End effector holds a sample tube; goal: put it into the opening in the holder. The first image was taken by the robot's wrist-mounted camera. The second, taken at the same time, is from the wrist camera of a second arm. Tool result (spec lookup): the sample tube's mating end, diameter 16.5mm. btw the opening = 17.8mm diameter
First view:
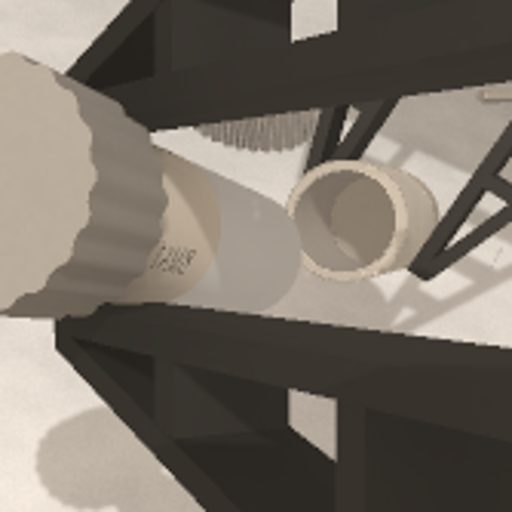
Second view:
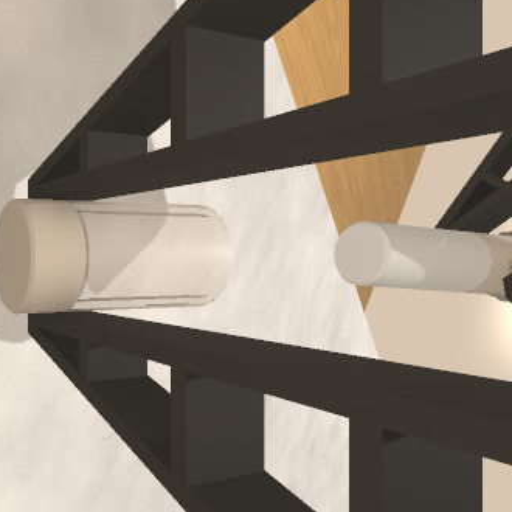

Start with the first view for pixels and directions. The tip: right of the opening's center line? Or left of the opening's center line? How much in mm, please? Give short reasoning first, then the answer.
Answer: Tip at [242, 253], opening at [343, 221]
Gap along the axis ≈ 53.5 mm
Pushed straight in, it lands at [331, 244]
Its miss has a component of 12.0 px left
Scale that way ≈ 5.77 px/mm
Offset = 12.0 / 5.77 = 2.1 mm
Answer: Left, 2.1 mm

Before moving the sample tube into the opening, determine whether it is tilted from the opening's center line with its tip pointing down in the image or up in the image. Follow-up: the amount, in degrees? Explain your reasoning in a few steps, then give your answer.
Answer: Tip at [242, 253]
50 mm back along its center line: [81, 209]
If it were straight, that would be at [83, 271]
The difference has a component of 61.3 px up in the image
At about 10.85 px/mm, that's 61.3 / 10.85 = 5.6 mm
Its back end leans asin(5.6 / 50) = 6° that way, so its tip points down in the image
Answer: Down, 6°

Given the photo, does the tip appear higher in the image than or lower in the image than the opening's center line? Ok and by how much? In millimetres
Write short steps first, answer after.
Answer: Tip at [242, 253], opening at [343, 221]
Gap along the axis ≈ 53.5 mm
Pushed straight in, it lands at [331, 244]
Its miss has a component of 23.2 px down in the image
Scale that way ≈ 5.72 px/mm
Offset = 23.2 / 5.72 = 4.1 mm
Answer: Lower, 4.1 mm

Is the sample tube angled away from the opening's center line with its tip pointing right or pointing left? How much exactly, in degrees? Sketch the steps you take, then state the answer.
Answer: Tip at [242, 253]
50 mm back along its center line: [81, 209]
If it were straight, that would be at [83, 271]
The difference has a component of 4.0 px left
At about 9.79 px/mm, that's 4.0 / 9.79 = 0.4 mm
Its back end leans asin(0.4 / 50) = 0° that way
Answer: 0°
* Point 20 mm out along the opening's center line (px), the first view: [316, 221]
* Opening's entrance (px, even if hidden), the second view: [197, 255]
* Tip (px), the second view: [357, 253]
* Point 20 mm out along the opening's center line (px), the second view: [270, 255]
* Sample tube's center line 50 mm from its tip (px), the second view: [501, 265]
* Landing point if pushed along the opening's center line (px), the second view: [183, 253]

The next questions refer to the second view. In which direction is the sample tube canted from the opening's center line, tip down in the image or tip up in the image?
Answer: Up

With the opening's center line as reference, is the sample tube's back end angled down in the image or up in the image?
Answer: Down
